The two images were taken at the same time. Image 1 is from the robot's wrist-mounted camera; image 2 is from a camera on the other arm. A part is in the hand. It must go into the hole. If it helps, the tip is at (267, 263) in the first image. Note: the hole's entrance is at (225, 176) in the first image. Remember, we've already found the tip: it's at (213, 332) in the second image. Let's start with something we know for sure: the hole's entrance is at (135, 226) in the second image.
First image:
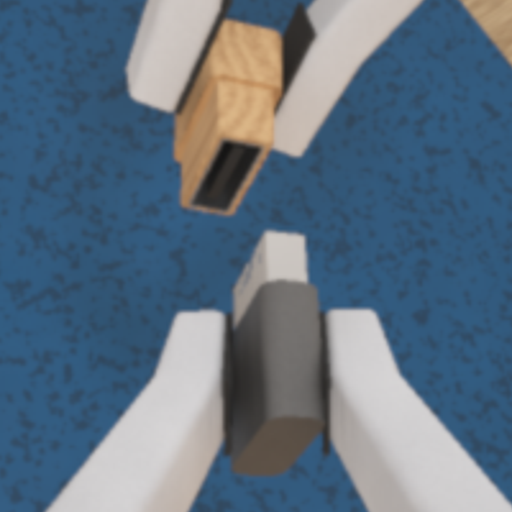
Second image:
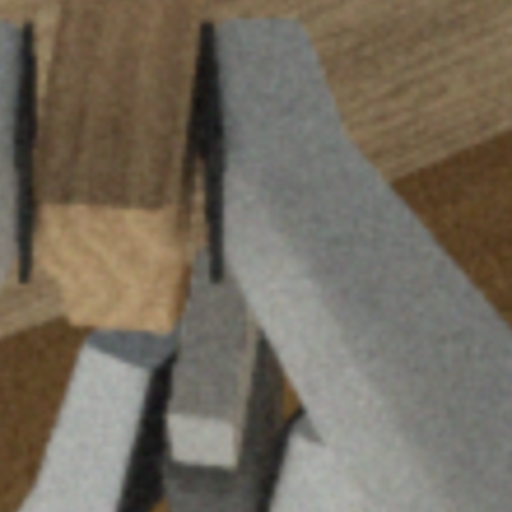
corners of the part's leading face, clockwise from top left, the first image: (265, 230), (304, 234), (269, 293), (233, 289)
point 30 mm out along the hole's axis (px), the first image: (224, 323)
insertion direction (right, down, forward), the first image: [0.01, -0.89, 0.45]
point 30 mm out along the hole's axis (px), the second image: (151, 373)
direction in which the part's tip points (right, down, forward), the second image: [-0.12, -0.60, -0.79]
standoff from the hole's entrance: 18 mm
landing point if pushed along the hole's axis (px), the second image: (207, 243)
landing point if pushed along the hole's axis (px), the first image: (266, 180)
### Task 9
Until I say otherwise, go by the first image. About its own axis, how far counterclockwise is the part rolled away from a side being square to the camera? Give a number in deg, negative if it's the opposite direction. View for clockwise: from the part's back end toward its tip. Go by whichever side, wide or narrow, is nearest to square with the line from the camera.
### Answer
-18
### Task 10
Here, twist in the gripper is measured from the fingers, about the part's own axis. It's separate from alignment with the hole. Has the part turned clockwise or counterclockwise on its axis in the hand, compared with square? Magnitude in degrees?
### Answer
17 deg clockwise
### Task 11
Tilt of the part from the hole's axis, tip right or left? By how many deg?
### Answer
2 deg left
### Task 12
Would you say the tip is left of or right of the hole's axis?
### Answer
right
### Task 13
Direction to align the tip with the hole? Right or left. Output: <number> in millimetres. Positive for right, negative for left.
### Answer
-7
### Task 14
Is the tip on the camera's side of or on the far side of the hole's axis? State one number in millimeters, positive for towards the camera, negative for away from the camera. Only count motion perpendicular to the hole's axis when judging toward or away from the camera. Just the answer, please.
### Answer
-1
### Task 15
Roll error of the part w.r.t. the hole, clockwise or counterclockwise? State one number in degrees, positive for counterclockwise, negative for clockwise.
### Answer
3
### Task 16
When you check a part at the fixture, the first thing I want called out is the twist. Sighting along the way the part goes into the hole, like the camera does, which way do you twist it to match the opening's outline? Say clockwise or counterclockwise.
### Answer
clockwise
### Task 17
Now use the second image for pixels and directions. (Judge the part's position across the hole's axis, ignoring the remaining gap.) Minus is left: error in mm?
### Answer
7 mm
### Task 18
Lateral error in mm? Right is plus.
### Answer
7 mm
